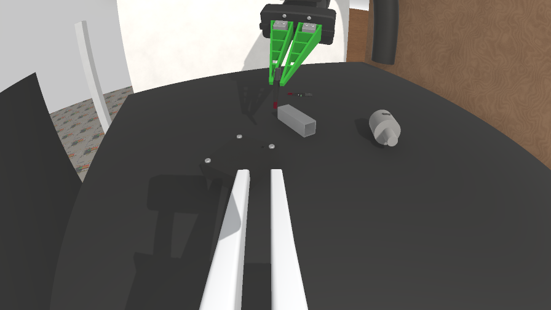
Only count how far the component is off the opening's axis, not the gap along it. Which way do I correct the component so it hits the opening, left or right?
left

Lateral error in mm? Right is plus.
15.2 mm

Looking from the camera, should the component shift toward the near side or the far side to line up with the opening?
Near side

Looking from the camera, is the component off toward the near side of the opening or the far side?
Far side

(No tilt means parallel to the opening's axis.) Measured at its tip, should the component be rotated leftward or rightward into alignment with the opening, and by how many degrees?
Rightward, 5°

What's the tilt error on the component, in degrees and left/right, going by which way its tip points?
5° left
